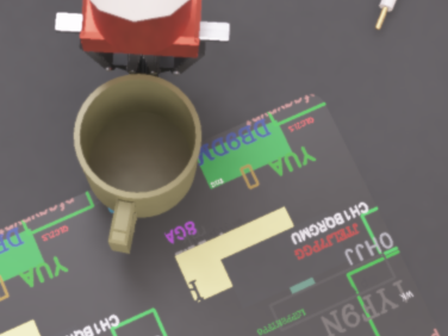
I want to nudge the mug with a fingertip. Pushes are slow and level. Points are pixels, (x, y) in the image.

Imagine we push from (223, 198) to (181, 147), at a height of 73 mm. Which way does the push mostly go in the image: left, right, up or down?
up

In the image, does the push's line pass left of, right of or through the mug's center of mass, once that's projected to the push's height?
Right of it

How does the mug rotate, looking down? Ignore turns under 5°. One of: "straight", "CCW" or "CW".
CCW
